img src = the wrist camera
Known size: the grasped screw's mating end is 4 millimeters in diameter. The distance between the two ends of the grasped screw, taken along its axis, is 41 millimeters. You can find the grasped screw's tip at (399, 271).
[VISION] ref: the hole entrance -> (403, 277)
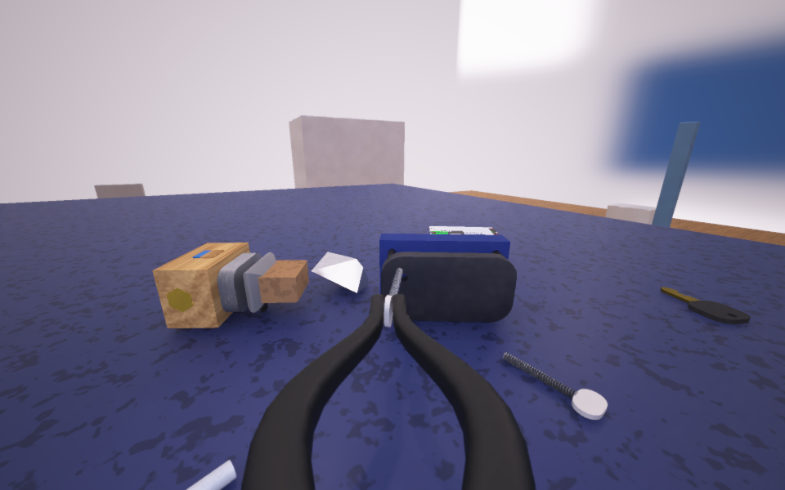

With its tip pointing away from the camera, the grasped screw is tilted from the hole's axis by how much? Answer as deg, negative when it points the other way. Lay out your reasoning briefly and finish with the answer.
If it were straight, the grasped screw would be seen about 22° from end-on
It's seen about 30° from end-on
Its back end leans 30 - 22 = 8° farther from the camera, so its tip points closer to the camera
=> -8
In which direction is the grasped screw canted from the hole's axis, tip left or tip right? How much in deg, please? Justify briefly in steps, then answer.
Tip at (399, 271)
30 mm back along its center line: (390, 303)
If it were straight, that would be at (399, 296)
The difference has a component of 8.3 px left
At about 2.21 px/mm, that's 8.3 / 2.21 = 3.8 mm
Its back end leans asin(3.8 / 30) = 7° that way, so its tip points right
=> right, 7 deg
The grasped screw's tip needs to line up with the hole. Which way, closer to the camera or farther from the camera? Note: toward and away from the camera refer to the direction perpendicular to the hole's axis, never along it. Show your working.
Tip at (399, 271), hole at (403, 277)
Gap along the axis ≈ 1.4 mm
Pushed straight in, it lands at (399, 270)
Its miss has a component of 7.7 px closer to the camera
Scale that way ≈ 1.66 px/mm
Offset = 7.7 / 1.66 = 4.6 mm
=> farther
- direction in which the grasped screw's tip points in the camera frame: [0.17, -0.40, 0.90]
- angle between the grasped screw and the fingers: 14 deg
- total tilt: 10 deg
